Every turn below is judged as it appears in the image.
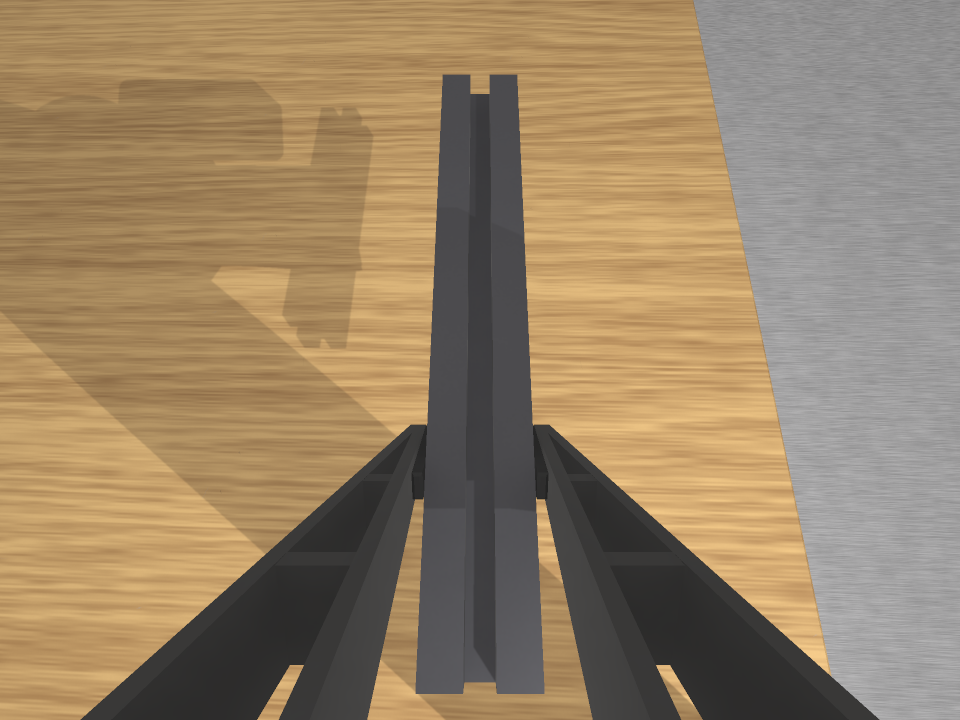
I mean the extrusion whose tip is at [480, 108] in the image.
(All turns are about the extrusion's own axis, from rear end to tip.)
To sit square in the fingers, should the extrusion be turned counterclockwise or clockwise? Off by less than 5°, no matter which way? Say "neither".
neither
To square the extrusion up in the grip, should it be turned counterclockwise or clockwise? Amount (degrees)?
0°
